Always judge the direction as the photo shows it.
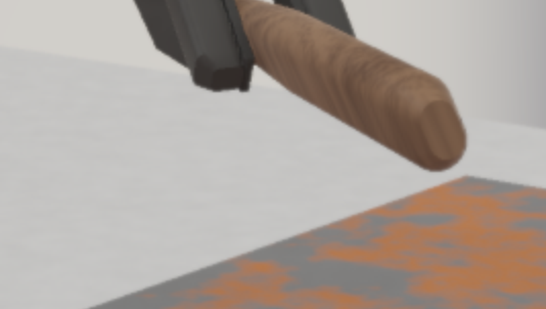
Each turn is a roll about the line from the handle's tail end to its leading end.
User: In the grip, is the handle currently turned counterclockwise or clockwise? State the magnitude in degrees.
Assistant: counterclockwise, 20 deg
